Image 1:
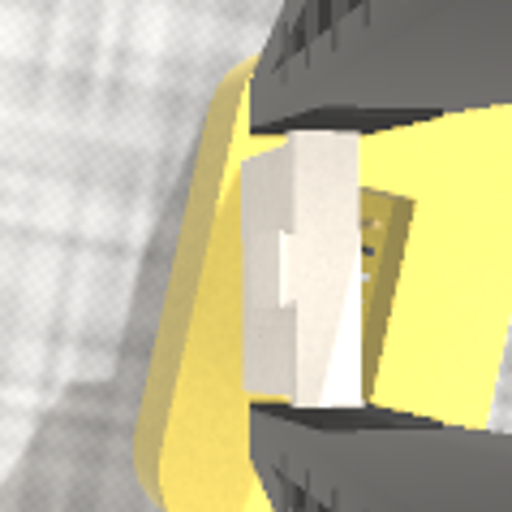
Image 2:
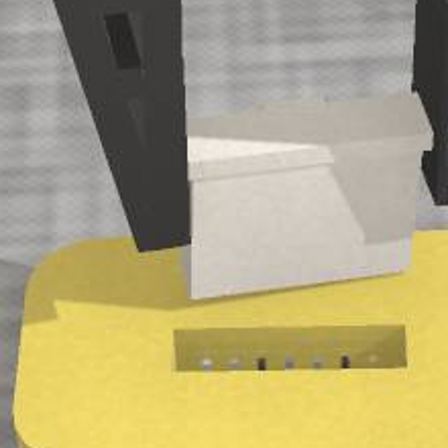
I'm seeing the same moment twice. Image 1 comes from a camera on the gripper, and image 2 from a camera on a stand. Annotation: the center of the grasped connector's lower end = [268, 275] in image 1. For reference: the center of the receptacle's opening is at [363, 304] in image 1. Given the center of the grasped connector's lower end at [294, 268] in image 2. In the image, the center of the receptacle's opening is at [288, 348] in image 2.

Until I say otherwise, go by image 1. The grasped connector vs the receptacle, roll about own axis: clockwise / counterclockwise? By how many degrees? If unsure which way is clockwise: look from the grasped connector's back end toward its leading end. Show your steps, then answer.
Across its leading end, its midline runs from [267, 161] to [269, 390]
Matched to the receptacle, that would run from [291, 164] to [244, 388]
So it's rolled about 13° counterclockwise
Answer: Counterclockwise, 13°

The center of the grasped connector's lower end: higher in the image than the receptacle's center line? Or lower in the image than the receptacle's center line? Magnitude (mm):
Higher, 1.4 mm

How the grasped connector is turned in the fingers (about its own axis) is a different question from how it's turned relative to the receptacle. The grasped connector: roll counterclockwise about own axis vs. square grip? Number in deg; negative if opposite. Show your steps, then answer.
Across its leading end, its midline runs from [267, 161] to [269, 390]
Square in the fingers, that would run from [267, 161] to [269, 390]
So it's rolled about 0°
Answer: 0

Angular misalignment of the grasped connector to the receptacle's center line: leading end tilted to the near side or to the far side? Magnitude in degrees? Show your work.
If it were straight, the grasped connector would be seen about 14° from end-on
It's seen about 16° from end-on
Its back end leans 16 - 14 = 2° to the far side, so its leading end points to the near side
Answer: Near side, 2°

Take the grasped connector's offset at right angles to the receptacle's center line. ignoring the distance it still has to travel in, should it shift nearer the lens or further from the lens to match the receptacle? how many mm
further from the lens, 9.4 mm

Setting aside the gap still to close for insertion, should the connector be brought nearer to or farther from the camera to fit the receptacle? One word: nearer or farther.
farther

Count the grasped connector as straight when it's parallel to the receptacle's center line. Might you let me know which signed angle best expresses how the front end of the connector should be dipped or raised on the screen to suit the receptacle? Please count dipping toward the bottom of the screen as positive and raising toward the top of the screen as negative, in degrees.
-4°

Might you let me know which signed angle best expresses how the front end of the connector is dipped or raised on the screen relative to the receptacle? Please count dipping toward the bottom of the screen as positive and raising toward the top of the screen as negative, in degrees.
+4°
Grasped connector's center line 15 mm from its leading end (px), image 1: [319, 269]
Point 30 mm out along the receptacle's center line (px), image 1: [480, 322]
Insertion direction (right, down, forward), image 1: [-0.18, -0.02, 0.98]
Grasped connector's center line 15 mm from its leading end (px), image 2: [302, 145]
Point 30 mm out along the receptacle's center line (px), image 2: [278, 82]
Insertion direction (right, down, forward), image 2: [0.03, 0.67, 0.75]
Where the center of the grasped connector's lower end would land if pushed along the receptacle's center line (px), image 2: [295, 275]
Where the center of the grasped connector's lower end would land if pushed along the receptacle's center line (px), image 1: [266, 275]
